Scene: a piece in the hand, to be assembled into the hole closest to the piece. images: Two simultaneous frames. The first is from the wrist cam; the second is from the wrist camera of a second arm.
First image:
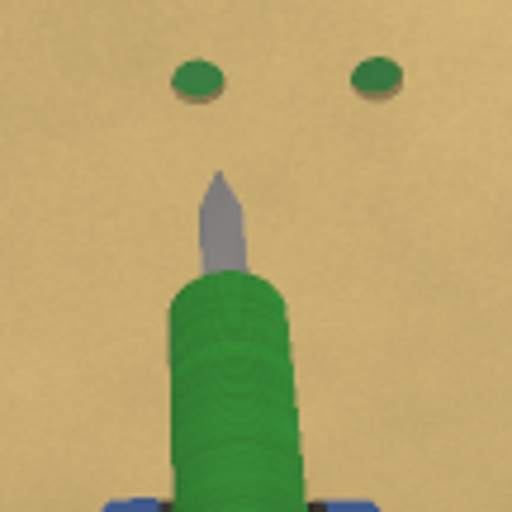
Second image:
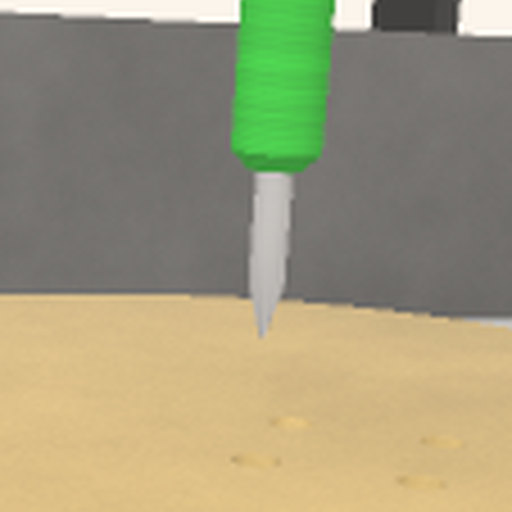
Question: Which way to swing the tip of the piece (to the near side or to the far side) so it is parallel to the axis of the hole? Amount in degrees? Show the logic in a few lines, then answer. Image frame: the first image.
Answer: Tip at [218, 174]
30 mm back along its center line: [232, 389]
If it were straight, that would be at [232, 389]
The difference has a component of 0.0 px to the near side
At about 8.96 px/mm, that's 0.0 / 8.96 = 0.0 mm
Its tail end leans asin(0.0 / 30) = 0° that way
Final answer: 0°
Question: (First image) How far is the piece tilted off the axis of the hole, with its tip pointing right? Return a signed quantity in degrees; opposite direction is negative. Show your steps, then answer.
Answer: Tip at [218, 174]
30 mm back along its center line: [232, 389]
If it were straight, that would be at [232, 389]
The difference has a component of 0.0 px right
At about 12.36 px/mm, that's 0.0 / 12.36 = 0.0 mm
Its tail end leans asin(0.0 / 30) = 0° that way
Final answer: 0
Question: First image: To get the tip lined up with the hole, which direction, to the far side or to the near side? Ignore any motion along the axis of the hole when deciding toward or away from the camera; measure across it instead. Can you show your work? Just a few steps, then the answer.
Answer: The first image: tip at [218, 174], hole at [198, 82]
The second image: tip at [262, 337], hole at [291, 423]
Let g be the gap along the axis, d the offset away from the first image's camera, and s the offset to the right in the first image
s ≈ 1.3 mm
In the first image it looks 8.8 mm out along the axis: 0.53 g + 0.85 d - 0.01 s = 8.8
In the second image it looks 9.6 mm out along the axis: 0.97 g + 0.04 d - 0.25 s = 9.6
Solving: g = 10.1 mm, d = 4.1 mm
Final answer: near side
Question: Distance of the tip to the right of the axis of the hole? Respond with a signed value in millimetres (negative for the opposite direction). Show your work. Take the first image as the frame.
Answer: Tip at [218, 174], hole at [198, 82]
Gap along the axis ≈ 10.1 mm
Pushed straight in, it lands at [213, 116]
Its miss has a component of 13.4 px right
Scale that way ≈ 10.13 px/mm
Offset = 13.4 / 10.13 = 1.3 mm
Final answer: 1.3
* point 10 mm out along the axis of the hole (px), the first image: [201, 139]
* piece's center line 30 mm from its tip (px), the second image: [282, 66]
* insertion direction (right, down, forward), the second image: [-0.05, 0.95, 0.32]
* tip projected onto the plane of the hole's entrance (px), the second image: [255, 421]
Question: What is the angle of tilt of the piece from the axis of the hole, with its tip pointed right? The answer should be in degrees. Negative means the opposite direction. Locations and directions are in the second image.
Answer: 0
